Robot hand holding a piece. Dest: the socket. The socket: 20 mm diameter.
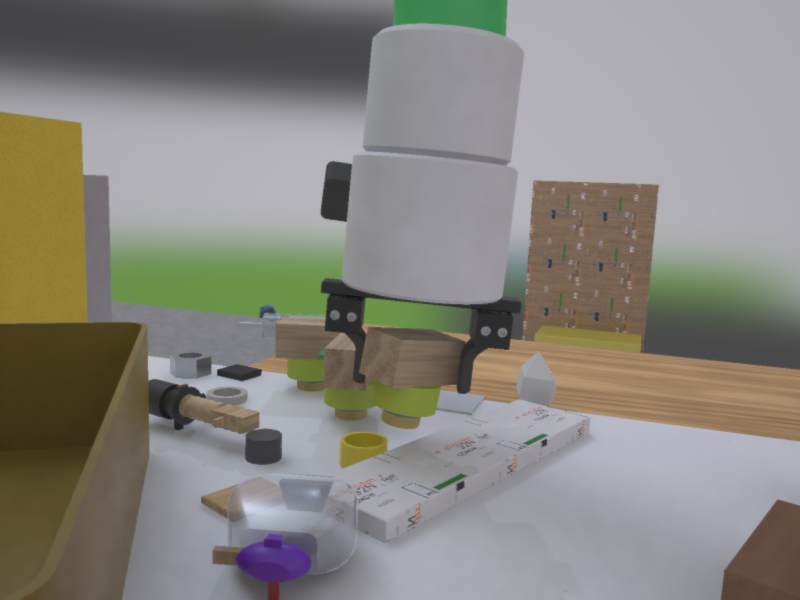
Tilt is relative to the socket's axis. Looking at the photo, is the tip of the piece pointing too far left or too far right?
It's pointing too far left.
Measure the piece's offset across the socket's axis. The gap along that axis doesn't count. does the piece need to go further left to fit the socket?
yes
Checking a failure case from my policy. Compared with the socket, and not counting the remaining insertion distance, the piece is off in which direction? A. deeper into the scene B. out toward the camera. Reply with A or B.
A
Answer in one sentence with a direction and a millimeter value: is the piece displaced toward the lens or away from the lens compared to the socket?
It is displaced 5.0 mm away from the lens.
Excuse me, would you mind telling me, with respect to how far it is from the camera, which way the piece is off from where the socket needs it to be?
Too far from the camera
